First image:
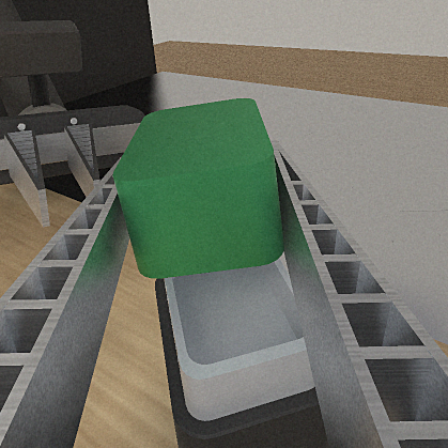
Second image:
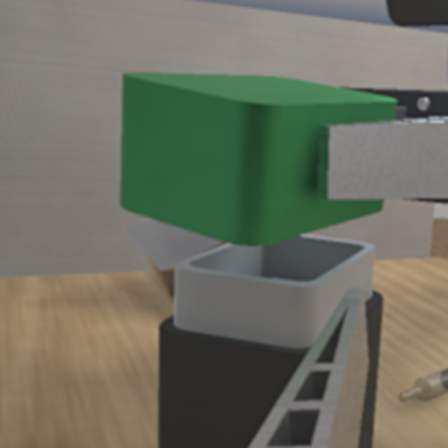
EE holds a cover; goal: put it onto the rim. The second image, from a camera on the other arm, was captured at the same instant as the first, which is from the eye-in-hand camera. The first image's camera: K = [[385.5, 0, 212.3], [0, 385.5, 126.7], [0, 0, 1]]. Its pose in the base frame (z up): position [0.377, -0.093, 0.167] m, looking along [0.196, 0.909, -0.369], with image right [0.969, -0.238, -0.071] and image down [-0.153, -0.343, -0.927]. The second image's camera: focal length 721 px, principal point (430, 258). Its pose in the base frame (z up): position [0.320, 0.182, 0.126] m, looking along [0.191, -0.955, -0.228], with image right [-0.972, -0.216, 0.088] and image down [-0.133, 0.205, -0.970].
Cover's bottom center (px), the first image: (211, 212)
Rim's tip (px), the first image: (228, 282)
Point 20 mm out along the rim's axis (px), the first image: (224, 229)
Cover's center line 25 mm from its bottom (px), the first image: (198, 143)
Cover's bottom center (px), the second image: (263, 206)
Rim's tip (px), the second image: (285, 254)
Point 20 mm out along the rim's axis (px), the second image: (288, 182)
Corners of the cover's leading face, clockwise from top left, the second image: (105, 204), (272, 176), (392, 208), (249, 251)
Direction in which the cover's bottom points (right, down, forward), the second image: [-0.15, 0.94, 0.30]
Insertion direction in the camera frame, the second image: [-0.09, 0.97, 0.23]
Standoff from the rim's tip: 15.7 mm
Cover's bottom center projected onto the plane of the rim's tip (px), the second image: (260, 267)
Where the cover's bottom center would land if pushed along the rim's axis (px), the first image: (214, 249)

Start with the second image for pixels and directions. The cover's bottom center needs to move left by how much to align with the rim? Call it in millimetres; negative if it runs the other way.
-6.1

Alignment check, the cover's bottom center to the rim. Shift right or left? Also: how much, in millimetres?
Right, 6.1 mm

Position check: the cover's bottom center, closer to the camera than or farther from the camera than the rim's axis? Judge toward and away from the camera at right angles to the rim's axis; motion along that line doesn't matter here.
Closer

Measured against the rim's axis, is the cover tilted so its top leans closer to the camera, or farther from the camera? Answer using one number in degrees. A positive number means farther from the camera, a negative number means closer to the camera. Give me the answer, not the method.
-4.7

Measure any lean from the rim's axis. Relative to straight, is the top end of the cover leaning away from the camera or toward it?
It leans 4.7 degrees toward the camera.

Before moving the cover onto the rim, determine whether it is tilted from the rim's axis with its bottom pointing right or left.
Left

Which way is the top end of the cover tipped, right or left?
It's tipped right.

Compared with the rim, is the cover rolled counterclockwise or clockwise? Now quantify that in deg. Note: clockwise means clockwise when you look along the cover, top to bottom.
Clockwise, 13.7°

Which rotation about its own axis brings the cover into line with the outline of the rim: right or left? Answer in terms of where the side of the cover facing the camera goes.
Right

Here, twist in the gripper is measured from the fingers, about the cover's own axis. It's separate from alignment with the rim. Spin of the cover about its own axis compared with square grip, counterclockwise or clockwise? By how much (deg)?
Clockwise, 0.2°
